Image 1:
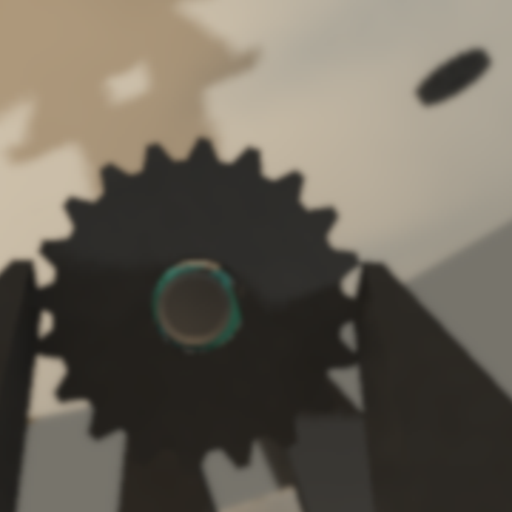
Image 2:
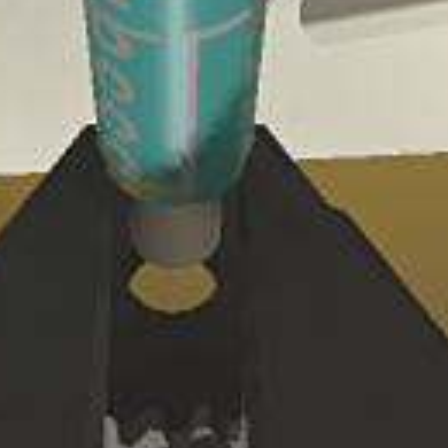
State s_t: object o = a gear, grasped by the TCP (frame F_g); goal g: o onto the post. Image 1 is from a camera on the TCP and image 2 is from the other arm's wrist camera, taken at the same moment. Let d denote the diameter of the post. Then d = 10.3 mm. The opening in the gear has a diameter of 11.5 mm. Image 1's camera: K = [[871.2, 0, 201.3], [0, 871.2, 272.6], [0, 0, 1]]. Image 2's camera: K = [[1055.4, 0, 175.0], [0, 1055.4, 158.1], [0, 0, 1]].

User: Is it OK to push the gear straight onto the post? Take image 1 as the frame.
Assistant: Yes. It's lined up and straight, so push it straight on.
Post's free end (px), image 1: (194, 307)
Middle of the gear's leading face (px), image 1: (197, 305)
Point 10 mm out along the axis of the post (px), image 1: (194, 304)
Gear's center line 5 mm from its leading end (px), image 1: (197, 304)
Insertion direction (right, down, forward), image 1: [-0.01, 0.07, 1.00]
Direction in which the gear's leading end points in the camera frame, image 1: [-0.01, 0.07, 1.00]
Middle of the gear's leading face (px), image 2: (172, 268)
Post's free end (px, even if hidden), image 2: (175, 232)
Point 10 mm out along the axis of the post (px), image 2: (175, 272)
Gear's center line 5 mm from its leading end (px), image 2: (172, 286)
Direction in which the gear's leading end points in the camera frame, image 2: [0.00, -0.55, -0.84]
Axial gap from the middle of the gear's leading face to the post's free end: 8.3 mm
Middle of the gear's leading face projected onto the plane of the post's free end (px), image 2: (172, 234)
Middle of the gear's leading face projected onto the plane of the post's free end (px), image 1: (197, 308)
